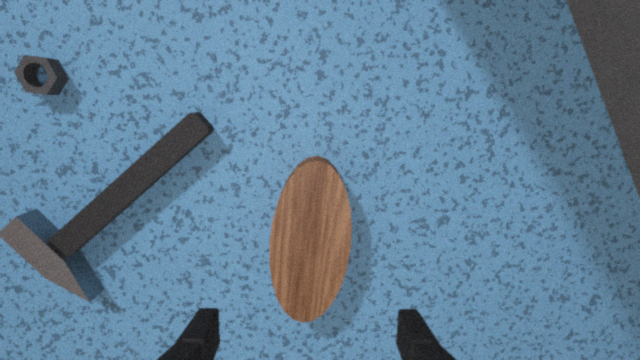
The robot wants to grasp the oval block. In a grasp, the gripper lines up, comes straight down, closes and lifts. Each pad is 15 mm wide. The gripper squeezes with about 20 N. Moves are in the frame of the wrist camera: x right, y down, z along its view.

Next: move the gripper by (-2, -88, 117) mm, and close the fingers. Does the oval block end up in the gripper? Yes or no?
No
